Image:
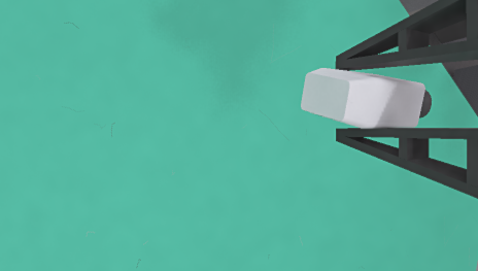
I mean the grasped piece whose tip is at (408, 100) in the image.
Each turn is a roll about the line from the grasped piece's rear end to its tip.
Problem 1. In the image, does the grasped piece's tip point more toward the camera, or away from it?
Away

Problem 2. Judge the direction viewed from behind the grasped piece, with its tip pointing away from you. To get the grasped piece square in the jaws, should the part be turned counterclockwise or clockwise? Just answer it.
Counterclockwise

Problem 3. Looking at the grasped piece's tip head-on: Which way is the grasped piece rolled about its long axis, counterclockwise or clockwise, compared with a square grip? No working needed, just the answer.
Counterclockwise

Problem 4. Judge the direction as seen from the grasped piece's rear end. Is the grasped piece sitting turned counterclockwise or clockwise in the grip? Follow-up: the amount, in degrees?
Clockwise, 14°

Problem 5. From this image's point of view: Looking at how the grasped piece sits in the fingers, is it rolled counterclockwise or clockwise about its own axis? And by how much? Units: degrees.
Clockwise, 14°
